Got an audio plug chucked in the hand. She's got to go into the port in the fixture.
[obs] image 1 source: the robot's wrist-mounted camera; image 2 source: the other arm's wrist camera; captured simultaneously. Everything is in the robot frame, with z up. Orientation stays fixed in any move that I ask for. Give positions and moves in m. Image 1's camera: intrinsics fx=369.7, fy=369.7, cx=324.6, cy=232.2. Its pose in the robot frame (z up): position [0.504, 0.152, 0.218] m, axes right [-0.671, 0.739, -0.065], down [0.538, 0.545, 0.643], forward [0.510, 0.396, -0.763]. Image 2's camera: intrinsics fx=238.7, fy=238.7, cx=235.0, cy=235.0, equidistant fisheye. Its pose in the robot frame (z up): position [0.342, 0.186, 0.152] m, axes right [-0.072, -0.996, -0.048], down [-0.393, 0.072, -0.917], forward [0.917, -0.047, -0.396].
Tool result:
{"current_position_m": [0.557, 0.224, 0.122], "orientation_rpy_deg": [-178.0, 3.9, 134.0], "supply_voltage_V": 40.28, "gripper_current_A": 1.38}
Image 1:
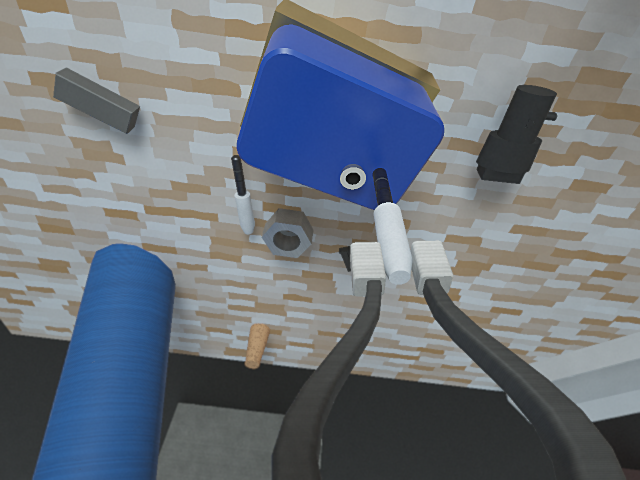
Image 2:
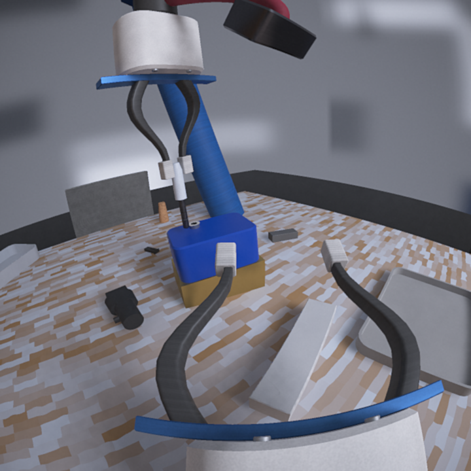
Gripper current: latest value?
1.38 A
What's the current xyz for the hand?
[0.557, 0.224, 0.122]
